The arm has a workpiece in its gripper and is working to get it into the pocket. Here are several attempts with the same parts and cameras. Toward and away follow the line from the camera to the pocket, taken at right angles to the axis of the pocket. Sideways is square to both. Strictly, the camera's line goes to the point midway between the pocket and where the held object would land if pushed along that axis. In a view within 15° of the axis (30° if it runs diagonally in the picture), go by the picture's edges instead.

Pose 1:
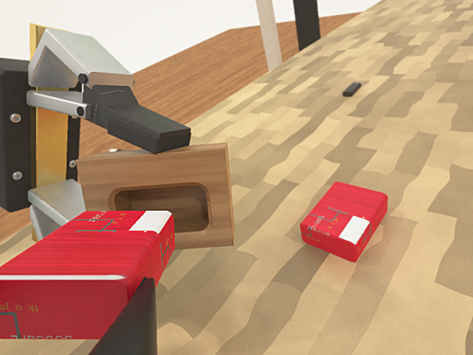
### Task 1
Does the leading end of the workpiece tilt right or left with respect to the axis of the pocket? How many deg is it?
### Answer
0 degrees
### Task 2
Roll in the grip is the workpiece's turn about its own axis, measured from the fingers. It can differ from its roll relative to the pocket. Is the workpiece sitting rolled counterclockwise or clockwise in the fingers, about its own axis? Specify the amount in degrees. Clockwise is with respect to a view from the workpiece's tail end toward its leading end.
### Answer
0 degrees
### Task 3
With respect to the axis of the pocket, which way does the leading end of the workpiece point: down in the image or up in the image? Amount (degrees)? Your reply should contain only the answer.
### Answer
0 degrees
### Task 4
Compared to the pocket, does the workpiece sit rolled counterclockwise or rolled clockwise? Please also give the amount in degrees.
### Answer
Clockwise, 4 degrees

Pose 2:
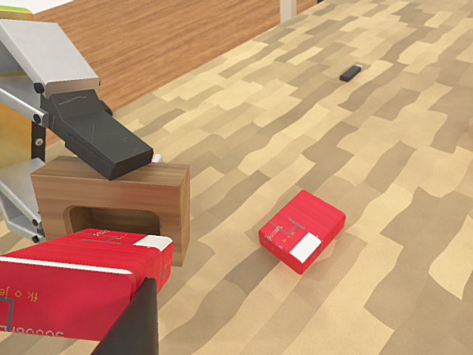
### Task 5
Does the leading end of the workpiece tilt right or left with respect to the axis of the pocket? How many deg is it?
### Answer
Right, 12 degrees
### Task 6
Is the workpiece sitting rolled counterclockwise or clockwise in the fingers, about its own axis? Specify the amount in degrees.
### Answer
Clockwise, 7 degrees
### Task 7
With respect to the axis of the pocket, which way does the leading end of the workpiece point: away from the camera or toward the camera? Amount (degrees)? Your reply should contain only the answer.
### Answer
Away, 23 degrees
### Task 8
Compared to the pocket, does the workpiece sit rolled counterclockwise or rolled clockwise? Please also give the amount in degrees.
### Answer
Clockwise, 2 degrees

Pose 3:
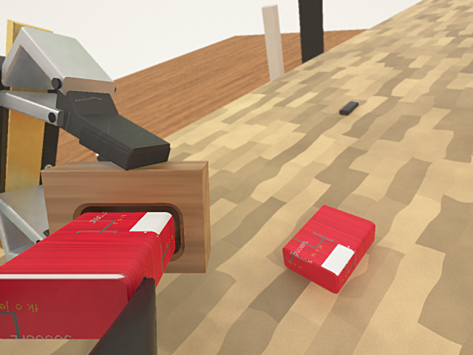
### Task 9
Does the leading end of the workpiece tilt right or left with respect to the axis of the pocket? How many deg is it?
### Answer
0 degrees
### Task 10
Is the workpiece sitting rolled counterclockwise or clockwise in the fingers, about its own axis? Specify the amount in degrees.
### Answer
0 degrees
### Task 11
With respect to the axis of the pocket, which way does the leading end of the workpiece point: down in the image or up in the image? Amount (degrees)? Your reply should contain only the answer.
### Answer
0 degrees
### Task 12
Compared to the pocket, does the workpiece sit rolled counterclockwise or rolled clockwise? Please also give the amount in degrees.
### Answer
0 degrees

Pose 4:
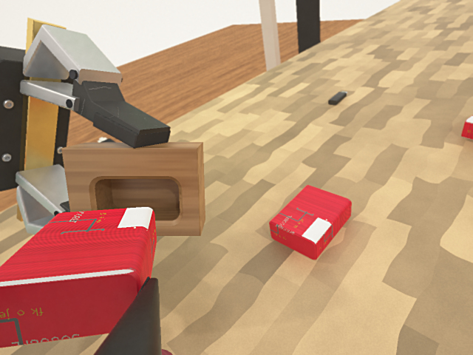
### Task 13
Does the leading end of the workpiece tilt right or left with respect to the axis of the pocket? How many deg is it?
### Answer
Left, 11 degrees
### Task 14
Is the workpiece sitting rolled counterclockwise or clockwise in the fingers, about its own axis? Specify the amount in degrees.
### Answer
0 degrees
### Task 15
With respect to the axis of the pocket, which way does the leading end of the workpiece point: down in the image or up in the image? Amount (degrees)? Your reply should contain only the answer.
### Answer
Up, 1 degree
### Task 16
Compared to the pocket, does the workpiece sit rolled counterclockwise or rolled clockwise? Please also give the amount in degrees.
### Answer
0 degrees

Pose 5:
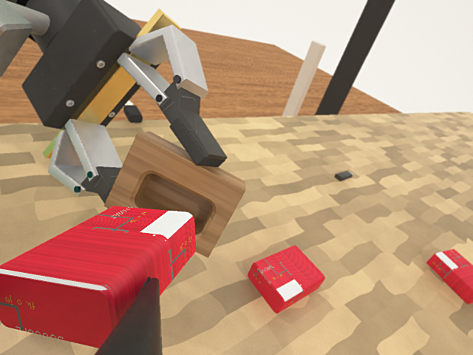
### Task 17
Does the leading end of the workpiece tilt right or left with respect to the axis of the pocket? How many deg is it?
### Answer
Right, 14 degrees
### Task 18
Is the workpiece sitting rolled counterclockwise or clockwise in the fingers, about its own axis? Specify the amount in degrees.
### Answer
0 degrees
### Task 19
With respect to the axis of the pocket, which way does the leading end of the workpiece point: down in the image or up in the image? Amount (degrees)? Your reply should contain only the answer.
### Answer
Up, 3 degrees
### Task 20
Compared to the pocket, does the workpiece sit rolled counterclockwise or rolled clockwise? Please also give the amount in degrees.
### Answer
Counterclockwise, 29 degrees

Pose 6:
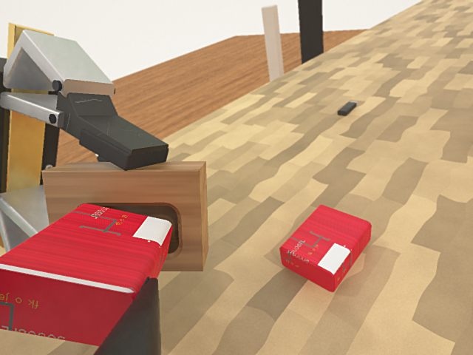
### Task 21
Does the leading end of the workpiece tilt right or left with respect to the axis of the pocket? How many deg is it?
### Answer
Left, 2 degrees
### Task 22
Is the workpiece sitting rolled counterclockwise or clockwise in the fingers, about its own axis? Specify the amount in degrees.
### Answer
Clockwise, 14 degrees
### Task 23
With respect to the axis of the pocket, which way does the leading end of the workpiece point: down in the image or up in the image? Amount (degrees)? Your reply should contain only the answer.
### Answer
Up, 1 degree
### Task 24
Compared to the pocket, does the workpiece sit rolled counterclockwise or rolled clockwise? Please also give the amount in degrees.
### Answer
Clockwise, 14 degrees

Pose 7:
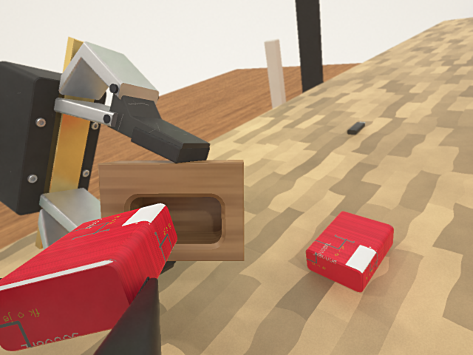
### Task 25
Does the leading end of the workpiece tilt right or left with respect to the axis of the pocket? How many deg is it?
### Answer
0 degrees
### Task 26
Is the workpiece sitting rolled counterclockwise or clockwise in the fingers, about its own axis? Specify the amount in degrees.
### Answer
Counterclockwise, 14 degrees
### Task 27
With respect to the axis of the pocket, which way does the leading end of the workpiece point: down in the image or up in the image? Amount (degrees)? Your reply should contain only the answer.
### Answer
Up, 6 degrees
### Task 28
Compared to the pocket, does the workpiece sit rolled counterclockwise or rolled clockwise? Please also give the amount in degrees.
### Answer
Counterclockwise, 14 degrees
